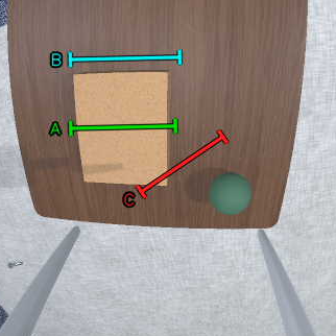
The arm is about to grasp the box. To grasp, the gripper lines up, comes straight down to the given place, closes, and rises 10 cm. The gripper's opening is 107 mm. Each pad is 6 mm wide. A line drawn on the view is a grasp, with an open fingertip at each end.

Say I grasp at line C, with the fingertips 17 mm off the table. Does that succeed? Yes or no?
No
